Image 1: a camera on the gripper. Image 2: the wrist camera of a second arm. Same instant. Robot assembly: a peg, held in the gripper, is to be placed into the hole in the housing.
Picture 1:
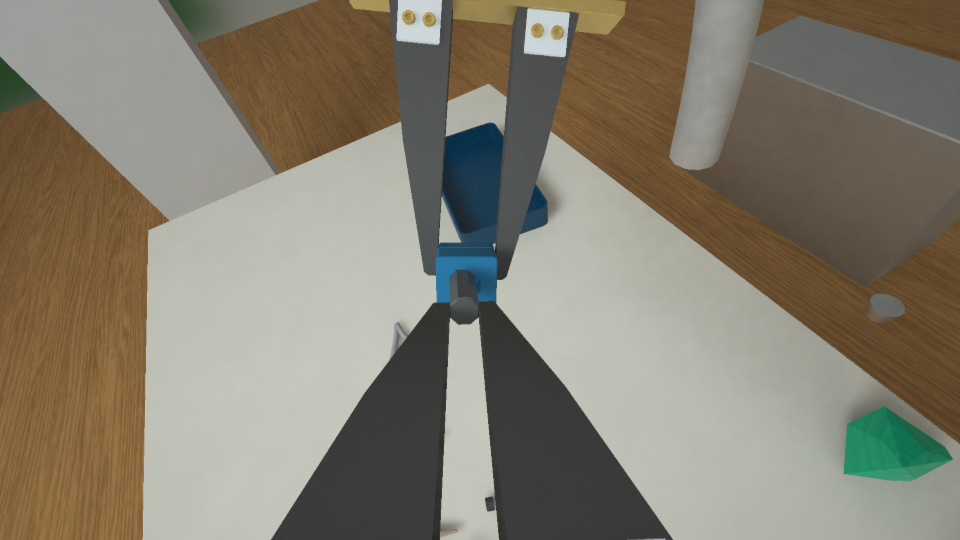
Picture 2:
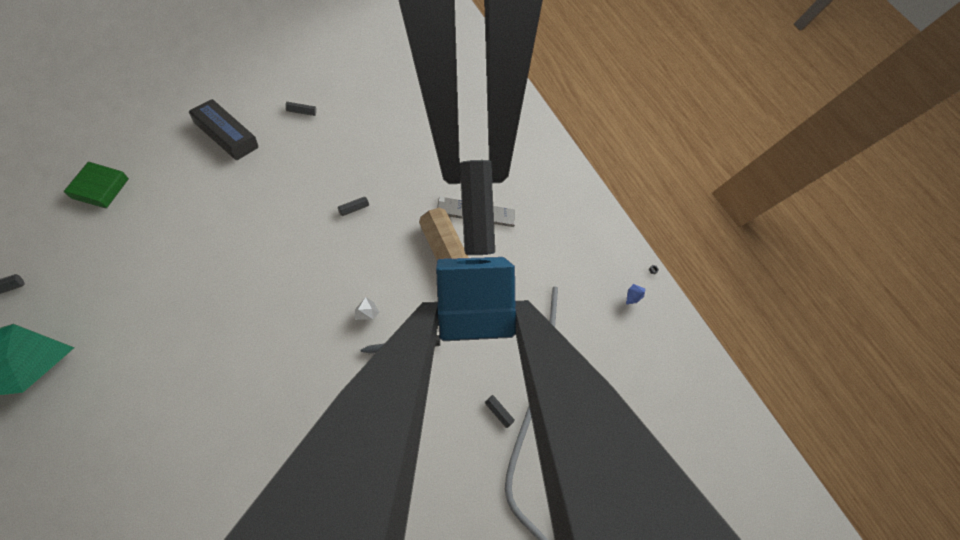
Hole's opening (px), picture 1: (466, 286)
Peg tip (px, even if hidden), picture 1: (461, 280)
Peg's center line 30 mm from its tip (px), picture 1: (464, 311)
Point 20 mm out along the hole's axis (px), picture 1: (467, 305)
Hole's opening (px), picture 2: (473, 261)
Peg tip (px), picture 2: (479, 253)
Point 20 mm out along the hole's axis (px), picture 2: (471, 202)
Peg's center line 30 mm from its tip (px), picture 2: (475, 161)
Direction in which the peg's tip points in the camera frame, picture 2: [0.05, 0.99, 0.15]
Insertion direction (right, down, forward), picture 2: [0.03, 0.99, 0.15]
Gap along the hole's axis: 3.1 mm
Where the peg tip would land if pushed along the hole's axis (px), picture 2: (480, 263)
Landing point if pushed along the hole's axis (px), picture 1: (461, 278)
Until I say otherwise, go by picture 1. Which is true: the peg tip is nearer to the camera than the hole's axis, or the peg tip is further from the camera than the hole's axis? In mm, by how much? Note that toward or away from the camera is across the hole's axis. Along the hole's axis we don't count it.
Nearer, 3.5 mm
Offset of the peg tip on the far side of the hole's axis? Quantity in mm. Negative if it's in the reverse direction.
-3.5
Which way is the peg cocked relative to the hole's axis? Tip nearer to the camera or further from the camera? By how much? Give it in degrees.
0°
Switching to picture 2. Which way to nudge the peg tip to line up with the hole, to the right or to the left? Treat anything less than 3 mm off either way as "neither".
neither
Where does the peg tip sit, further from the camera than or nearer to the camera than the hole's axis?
Nearer
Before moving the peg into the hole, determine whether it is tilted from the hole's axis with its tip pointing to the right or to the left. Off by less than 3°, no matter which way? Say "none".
none
